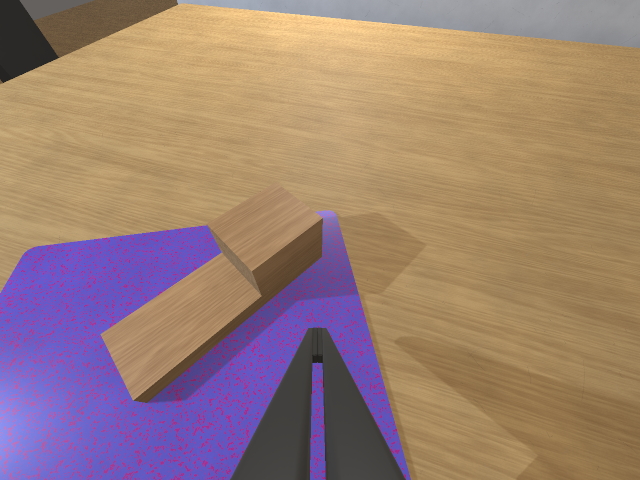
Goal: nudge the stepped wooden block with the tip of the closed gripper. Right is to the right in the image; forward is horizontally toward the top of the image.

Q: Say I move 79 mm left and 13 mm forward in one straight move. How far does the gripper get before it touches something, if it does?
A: All the way

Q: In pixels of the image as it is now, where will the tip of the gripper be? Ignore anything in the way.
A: [188, 308]
